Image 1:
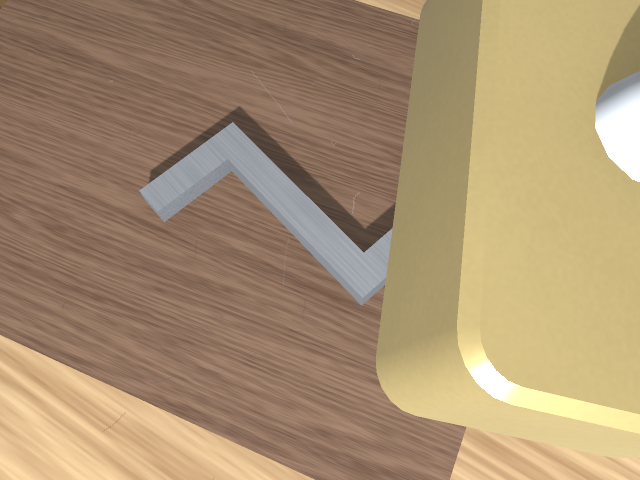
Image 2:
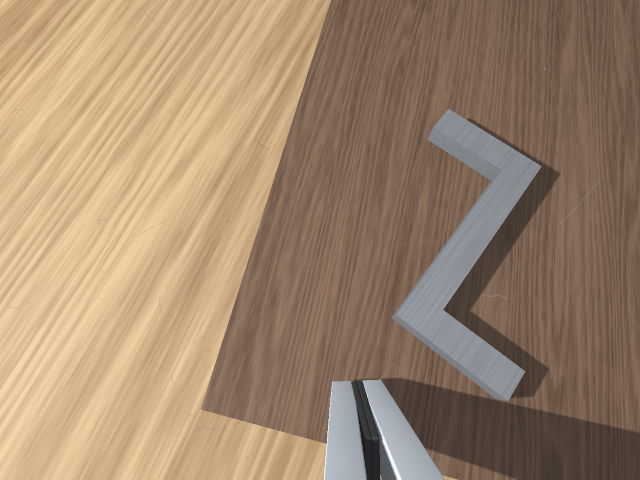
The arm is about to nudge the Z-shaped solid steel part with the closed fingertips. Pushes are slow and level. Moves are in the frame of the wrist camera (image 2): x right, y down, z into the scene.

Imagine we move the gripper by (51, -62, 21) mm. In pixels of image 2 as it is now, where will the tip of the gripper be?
(453, 257)

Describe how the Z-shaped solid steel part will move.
It slides along with almost no turn.
